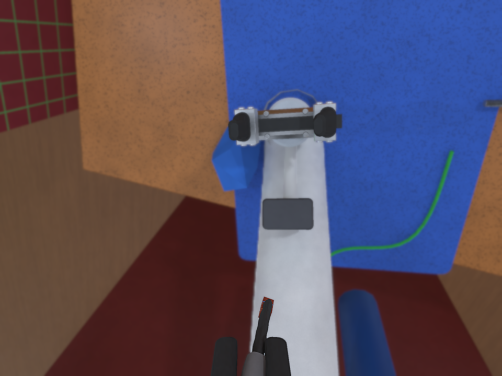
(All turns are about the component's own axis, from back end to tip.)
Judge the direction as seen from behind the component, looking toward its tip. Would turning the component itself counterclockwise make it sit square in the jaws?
Yes
